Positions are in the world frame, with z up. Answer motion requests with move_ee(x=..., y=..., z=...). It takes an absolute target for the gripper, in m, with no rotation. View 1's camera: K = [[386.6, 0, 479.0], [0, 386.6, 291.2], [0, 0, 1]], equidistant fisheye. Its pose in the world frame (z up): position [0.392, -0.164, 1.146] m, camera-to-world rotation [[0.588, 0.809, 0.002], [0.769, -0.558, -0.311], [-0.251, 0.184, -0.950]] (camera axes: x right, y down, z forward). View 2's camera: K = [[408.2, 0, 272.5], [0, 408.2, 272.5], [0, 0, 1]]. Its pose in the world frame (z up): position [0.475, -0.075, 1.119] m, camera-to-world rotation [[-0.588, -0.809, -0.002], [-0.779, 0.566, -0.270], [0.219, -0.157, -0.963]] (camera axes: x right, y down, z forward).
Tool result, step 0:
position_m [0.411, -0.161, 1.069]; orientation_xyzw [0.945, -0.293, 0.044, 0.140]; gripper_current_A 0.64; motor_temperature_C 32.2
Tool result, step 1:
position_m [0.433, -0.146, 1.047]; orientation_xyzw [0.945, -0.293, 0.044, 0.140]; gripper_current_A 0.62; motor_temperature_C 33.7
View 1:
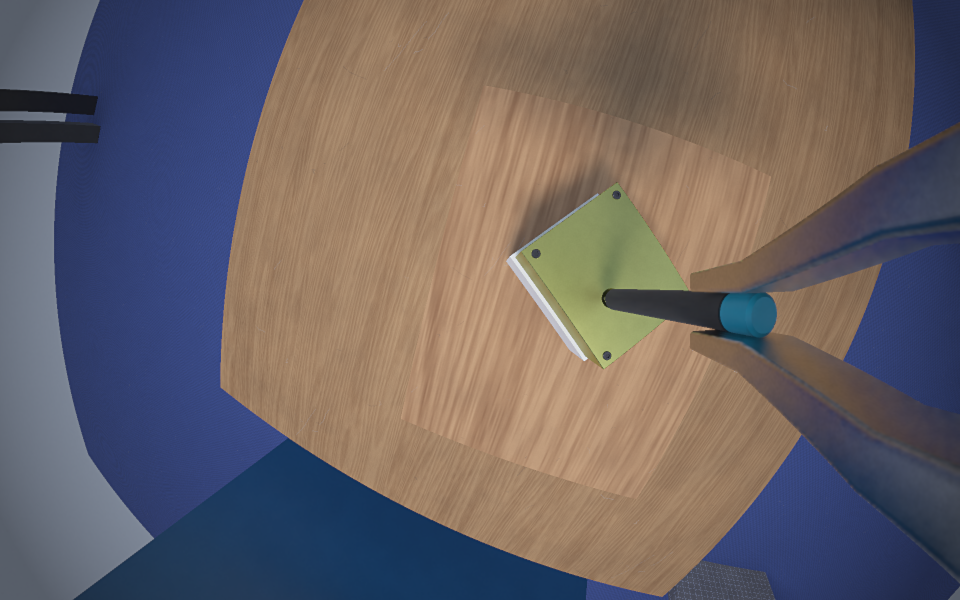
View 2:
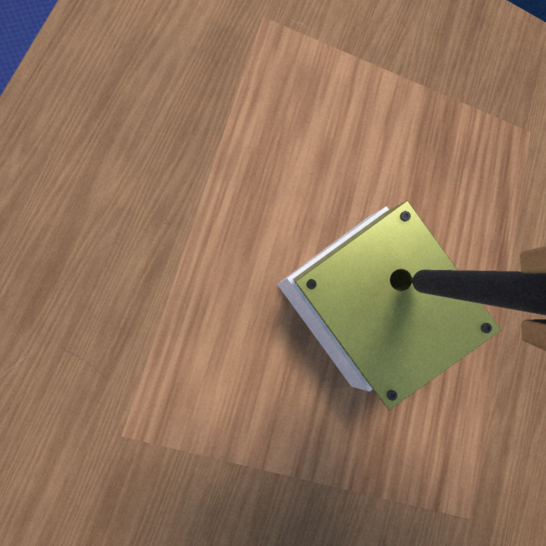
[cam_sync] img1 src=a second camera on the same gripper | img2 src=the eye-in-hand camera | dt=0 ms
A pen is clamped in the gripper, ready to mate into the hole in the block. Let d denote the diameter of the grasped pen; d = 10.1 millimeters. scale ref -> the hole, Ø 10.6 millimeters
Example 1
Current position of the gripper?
[0.433, -0.146, 1.047]

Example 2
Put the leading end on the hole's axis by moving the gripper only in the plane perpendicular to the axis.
move_ee(x=0.436, y=-0.143, z=1.046)

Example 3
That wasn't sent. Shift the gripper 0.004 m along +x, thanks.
move_ee(x=0.437, y=-0.146, z=1.047)
